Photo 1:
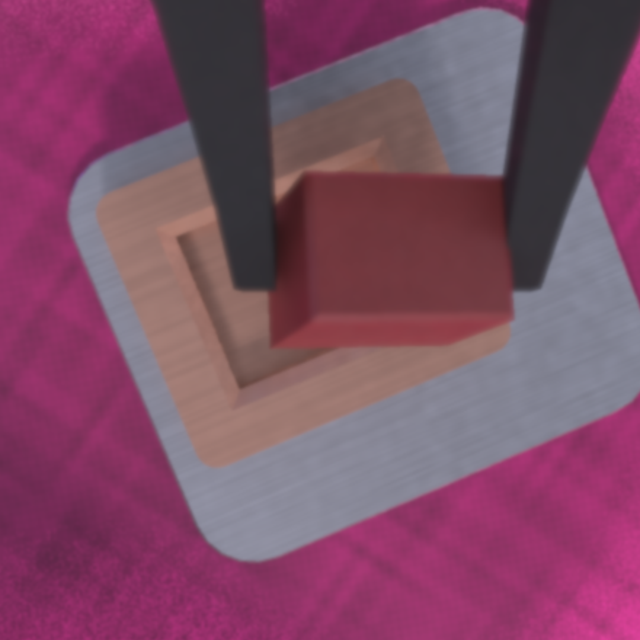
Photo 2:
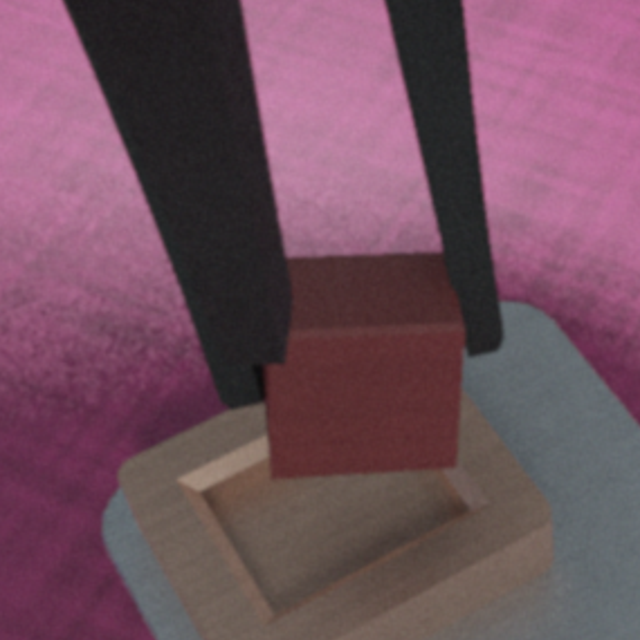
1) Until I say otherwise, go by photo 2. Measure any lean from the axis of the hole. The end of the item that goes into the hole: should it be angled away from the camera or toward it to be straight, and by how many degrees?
Away from the camera, 13°
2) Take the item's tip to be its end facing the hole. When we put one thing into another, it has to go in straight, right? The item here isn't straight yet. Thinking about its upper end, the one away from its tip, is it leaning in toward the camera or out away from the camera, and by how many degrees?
Out away from the camera, 13 degrees.
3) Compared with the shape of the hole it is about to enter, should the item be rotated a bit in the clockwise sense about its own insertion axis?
No
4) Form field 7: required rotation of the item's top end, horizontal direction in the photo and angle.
Left, 10°
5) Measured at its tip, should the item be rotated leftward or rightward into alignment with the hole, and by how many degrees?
Rightward, 10°
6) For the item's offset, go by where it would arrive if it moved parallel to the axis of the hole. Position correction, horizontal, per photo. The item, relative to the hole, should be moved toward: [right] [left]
Left
